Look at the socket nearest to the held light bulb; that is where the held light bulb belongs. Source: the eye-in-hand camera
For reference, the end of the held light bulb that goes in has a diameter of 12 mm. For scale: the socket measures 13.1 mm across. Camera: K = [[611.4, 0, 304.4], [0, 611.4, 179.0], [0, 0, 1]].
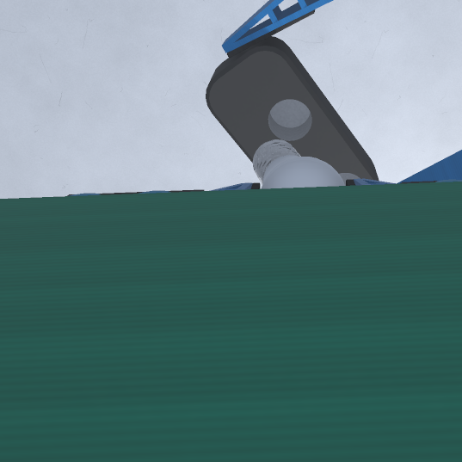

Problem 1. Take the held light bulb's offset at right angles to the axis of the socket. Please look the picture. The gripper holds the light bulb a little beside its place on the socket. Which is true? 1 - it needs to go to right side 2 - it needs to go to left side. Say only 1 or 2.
1
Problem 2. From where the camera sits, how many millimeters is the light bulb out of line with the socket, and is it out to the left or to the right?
3.9 mm, to the left
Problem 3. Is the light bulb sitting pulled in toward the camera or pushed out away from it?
Pushed out away from the camera, 1.5 mm.
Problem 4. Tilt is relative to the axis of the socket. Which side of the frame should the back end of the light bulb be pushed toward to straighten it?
Left
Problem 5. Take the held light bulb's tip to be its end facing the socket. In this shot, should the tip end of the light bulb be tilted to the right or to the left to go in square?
It should be tilted to the right.
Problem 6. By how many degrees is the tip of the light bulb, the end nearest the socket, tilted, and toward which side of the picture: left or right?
17° to the left
